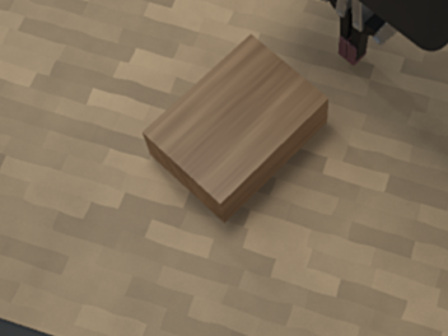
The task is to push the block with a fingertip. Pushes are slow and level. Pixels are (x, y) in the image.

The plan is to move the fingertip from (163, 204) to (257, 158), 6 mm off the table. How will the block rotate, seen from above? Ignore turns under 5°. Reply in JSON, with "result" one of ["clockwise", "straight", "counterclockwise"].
{"result": "counterclockwise"}
